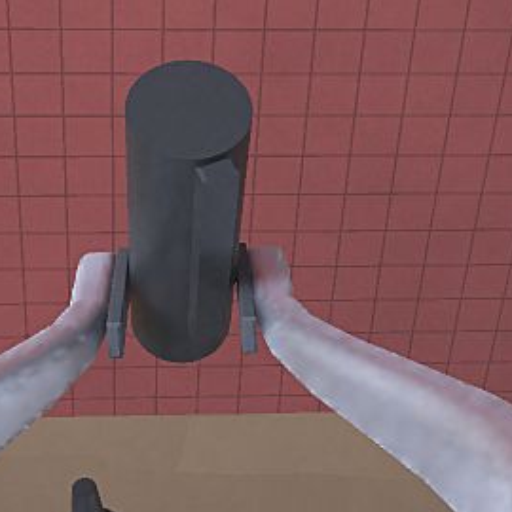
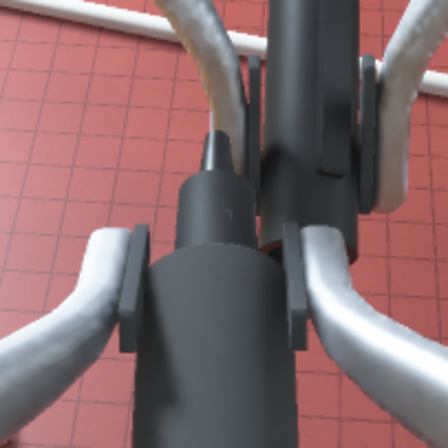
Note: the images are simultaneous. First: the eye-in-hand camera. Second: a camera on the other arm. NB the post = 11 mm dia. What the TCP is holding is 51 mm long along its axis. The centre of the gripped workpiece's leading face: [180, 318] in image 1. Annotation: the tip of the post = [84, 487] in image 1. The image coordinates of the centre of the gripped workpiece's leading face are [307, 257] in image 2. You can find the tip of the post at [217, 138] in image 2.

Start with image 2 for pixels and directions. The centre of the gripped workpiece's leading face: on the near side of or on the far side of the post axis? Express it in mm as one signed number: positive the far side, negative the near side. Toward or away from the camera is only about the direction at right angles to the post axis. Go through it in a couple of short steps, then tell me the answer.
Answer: Image 2: leading end at [307, 257], post at [217, 138]
Image 1: leading end at [180, 318], post at [84, 487]
Let g be the gap along the axis, d the offset away from image 2's camera, and s the offset to the right in image 2
s ≈ 12.5 mm
In image 2 it looks -17.8 mm out along the axis: 0.73 g - 0.68 d + 0.03 s = -17.8
In image 1 it looks 22.0 mm out along the axis: 0.64 g + 0.75 d - 0.14 s = 22.0
Solving: g = 2.6 mm, d = 29.5 mm
Final answer: 29.5

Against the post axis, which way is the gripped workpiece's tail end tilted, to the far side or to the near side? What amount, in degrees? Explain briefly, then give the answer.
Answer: Leading end at [307, 257]
30 mm back along its center line: [312, 80]
If it were straight, that would be at [300, 114]
The difference has a component of 40.4 px to the near side
At about 4.28 px/mm, that's 40.4 / 4.28 = 9.4 mm
Its tail end leans asin(9.4 / 30) = 18° that way, so its leading end points to the far side
Final answer: 18° to the near side
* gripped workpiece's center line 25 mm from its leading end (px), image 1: [184, 227]
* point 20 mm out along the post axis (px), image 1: [70, 379]
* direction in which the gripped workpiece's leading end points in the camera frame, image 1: [-0.03, 0.63, 0.78]
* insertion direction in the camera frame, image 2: [0.00, 0.69, -0.72]
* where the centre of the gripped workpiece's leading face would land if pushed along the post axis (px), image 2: [308, 270]
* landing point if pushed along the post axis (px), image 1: [181, 330]

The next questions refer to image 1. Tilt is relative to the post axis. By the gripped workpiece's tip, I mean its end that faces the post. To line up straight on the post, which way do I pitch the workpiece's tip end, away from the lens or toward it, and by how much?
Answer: Toward the lens, 19°

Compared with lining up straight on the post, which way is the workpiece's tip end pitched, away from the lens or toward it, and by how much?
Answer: Away from the lens, 19°
